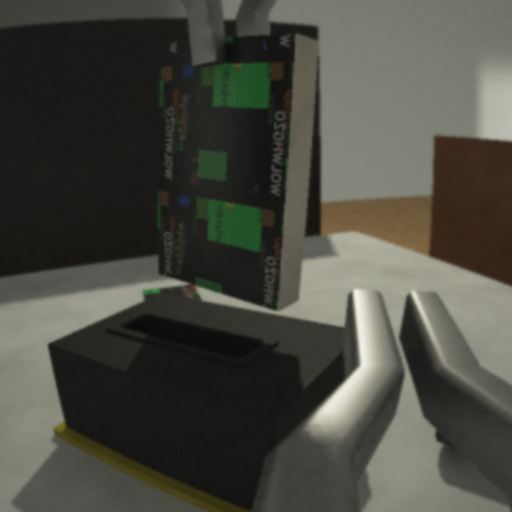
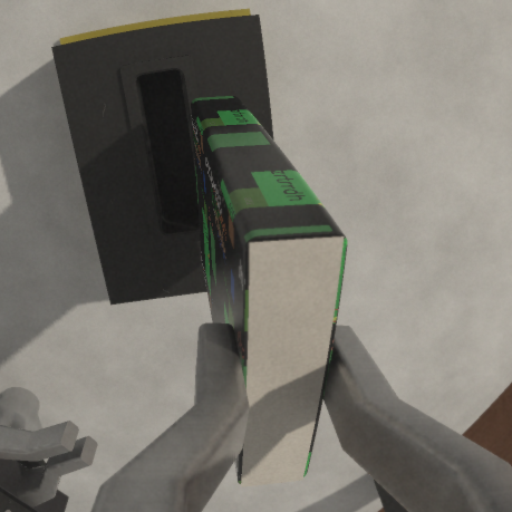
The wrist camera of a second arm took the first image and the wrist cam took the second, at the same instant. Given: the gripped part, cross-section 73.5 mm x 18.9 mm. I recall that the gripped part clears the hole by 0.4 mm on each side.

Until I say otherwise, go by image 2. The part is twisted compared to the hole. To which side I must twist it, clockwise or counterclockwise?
Counterclockwise
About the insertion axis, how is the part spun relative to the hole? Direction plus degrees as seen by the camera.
CW 4°
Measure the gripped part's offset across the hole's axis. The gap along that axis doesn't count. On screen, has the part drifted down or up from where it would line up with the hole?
Down
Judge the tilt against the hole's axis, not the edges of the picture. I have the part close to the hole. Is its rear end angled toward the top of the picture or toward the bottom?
Bottom
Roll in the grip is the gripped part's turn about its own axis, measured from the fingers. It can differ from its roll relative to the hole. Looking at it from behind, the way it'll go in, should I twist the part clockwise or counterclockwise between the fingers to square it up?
clockwise
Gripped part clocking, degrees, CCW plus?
+6°
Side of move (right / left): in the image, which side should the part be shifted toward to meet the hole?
Left
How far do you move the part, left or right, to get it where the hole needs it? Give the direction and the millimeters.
19 mm left
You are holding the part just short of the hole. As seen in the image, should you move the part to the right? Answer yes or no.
No
